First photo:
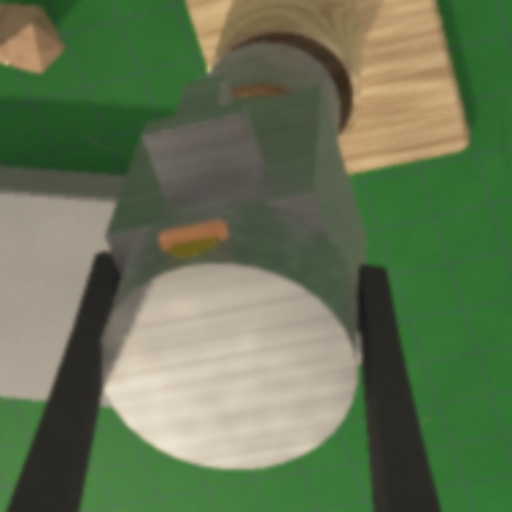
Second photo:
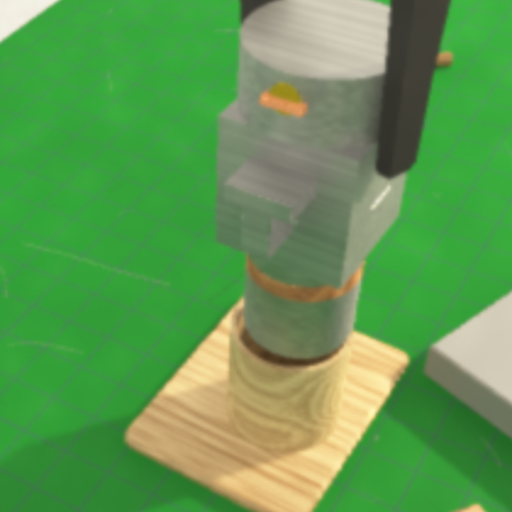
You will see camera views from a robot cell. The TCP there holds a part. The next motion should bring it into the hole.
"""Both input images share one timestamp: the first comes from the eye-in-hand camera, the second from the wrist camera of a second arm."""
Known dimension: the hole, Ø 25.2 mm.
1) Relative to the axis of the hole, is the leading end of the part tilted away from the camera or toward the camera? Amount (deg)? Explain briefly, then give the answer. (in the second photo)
Leading end at [297, 321]
50 mm back along its center line: [319, 125]
If it were straight, that would be at [320, 128]
The difference has a component of 2.8 px away from the camera
At about 3.04 px/mm, that's 2.8 / 3.04 = 0.9 mm
Its tail end leans asin(0.9 / 50) = 1° that way, so its leading end points toward the camera
So: Toward, 1 deg

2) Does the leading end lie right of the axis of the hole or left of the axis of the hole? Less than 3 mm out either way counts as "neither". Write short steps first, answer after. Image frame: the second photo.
Leading end at [297, 321], hole at [291, 326]
Gap along the axis ≈ 3.4 mm
Pushed straight in, it lands at [296, 331]
Its miss has a component of 5.2 px right
Scale that way ≈ 4.51 px/mm
Offset = 5.2 / 4.51 = 1.2 mm
So: neither

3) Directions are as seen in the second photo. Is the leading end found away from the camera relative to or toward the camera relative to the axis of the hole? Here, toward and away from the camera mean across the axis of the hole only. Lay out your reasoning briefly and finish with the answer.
The second photo: leading end at [297, 321], hole at [291, 326]
The first photo: leading end at [269, 102], hole at [282, 96]
Let g be the gap along the axis, d the offset away from the second photo's camera, and s the offset to the right in the second photo
s ≈ 1.1 mm
In the second photo it looks 1.3 mm out along the axis: 0.71 g + 0.7 d = 1.3
In the first photo it looks -2.0 mm across the axis (right is positive): 0.75 d - 0.67 s = -2.0
Solving: g = 3.5 mm, d = -1.7 mm
So: Toward
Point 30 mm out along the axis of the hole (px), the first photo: [266, 186]
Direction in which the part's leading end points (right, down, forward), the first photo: [0.07, -0.40, 0.91]
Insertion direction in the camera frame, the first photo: [0.09, -0.39, 0.92]
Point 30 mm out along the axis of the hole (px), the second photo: [303, 221]
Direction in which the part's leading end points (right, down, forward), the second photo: [0.03, 0.71, 0.70]
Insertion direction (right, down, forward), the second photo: [0.03, 0.70, 0.72]
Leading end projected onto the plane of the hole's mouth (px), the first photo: [271, 93]

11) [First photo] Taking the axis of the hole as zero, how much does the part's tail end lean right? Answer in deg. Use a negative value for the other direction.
1

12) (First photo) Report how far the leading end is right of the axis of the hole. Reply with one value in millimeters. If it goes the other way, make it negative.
-2.0
